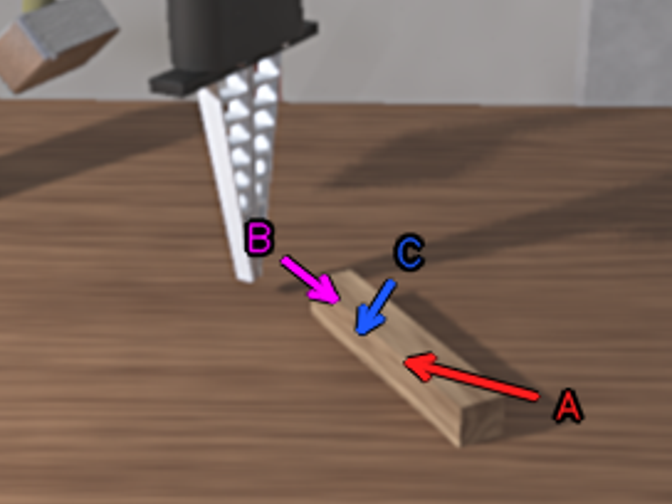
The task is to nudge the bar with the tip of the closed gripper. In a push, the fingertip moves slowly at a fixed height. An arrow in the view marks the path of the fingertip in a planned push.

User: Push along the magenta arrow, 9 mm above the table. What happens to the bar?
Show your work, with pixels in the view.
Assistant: The push goes from (285, 260) to (333, 298).
In the view, it goes mostly right.
The center of mass is at (400, 351).
The push's line passes through the center of mass.
Pushing right, through the center of mass, slides it with almost no turn.
Answer: It slides along with almost no turn.
